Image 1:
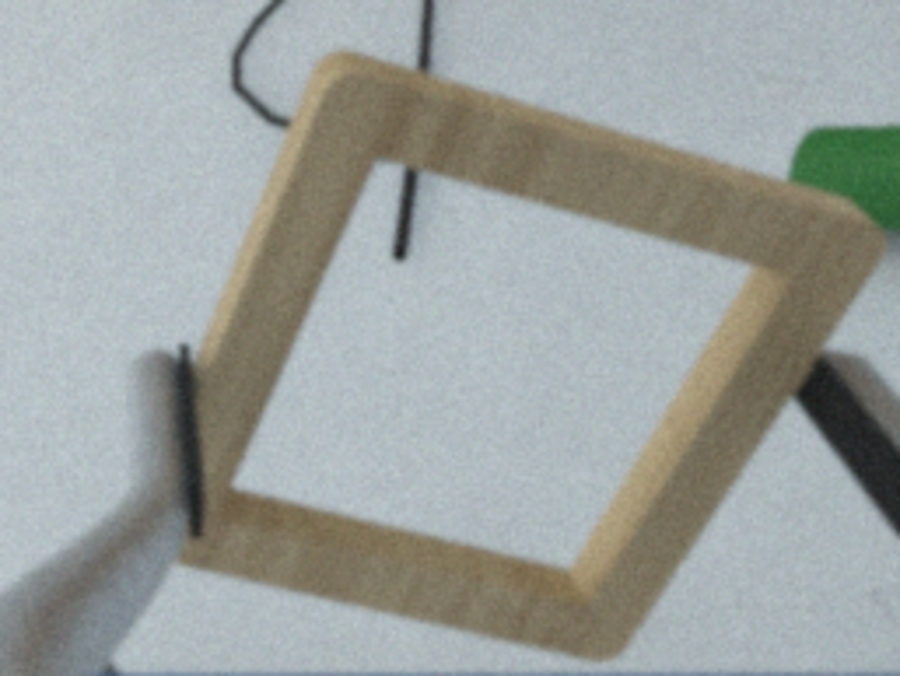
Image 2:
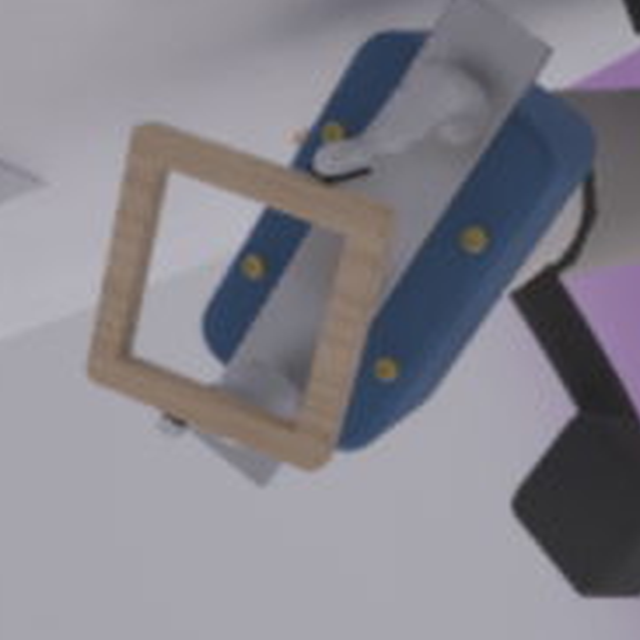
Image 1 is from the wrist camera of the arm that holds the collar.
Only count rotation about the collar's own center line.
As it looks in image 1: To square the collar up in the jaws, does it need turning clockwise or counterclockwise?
Counterclockwise
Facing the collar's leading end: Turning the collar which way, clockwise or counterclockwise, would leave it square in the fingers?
Clockwise
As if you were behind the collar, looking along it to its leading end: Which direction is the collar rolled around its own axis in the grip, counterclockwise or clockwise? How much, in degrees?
Clockwise, 17°
